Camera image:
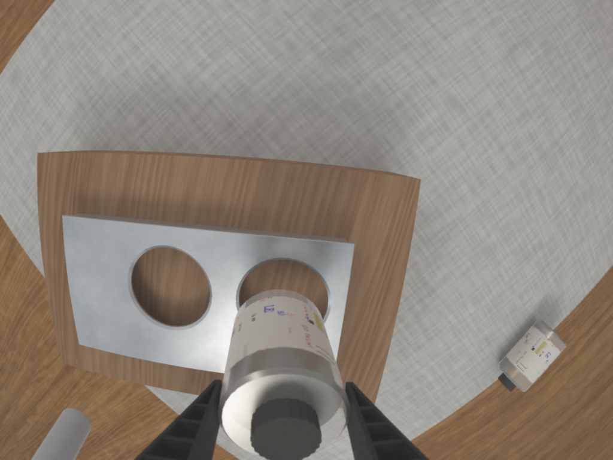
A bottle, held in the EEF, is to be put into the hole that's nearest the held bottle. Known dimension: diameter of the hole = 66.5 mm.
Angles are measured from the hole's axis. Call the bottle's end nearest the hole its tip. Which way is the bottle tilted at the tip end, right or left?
Left
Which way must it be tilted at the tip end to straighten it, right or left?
right
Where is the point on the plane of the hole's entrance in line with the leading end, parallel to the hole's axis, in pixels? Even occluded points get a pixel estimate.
[281, 306]
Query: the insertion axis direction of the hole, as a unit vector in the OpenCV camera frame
[-0.02, -0.23, 0.97]
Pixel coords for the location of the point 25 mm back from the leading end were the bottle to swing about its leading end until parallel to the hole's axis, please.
[276, 350]
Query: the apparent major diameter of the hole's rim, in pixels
90
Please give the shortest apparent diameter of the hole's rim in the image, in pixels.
80
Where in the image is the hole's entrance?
[283, 303]
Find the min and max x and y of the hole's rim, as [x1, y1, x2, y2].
[238, 260, 328, 341]
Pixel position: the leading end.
[278, 329]
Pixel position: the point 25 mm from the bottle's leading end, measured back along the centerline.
[279, 350]
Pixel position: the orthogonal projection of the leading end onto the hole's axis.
[281, 325]
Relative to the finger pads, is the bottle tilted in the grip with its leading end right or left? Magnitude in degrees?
3 deg left
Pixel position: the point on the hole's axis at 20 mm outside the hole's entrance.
[282, 315]
